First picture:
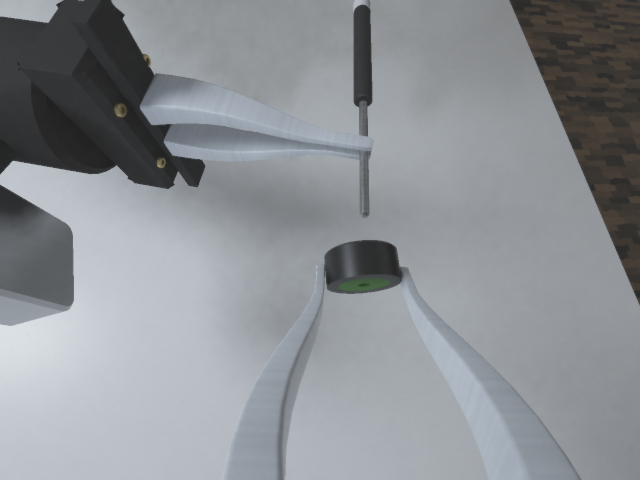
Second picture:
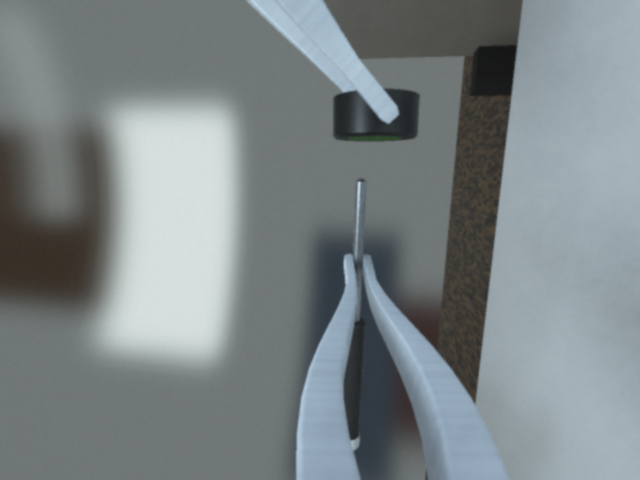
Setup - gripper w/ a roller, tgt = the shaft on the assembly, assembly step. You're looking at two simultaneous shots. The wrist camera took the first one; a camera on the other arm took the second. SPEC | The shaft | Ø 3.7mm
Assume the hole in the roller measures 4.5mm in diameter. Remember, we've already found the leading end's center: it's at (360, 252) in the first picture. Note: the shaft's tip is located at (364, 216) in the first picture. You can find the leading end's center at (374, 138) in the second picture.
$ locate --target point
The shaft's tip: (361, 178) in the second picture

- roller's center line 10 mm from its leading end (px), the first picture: (363, 278)
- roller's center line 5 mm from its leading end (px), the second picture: (374, 122)
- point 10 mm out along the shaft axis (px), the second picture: (362, 148)
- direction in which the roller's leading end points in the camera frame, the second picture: [0.00, 0.98, 0.21]
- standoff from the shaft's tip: 1.32 cm
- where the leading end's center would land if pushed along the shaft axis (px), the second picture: (372, 179)
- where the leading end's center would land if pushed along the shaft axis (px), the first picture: (359, 220)
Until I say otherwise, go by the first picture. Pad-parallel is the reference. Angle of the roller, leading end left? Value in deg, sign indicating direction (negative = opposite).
6
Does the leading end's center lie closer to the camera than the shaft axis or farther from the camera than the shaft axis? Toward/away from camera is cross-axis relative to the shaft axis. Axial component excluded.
farther
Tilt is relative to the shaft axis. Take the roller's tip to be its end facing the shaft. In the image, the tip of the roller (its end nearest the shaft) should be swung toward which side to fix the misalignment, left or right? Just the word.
right
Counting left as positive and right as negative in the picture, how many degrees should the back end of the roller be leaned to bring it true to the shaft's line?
6°
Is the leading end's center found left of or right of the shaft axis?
left
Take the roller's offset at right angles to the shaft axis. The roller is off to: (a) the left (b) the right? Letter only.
a
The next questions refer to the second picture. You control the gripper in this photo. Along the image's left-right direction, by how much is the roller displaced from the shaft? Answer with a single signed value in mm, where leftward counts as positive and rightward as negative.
-3.6 mm
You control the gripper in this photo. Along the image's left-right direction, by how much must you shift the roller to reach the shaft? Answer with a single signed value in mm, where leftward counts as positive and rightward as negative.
+3.6 mm
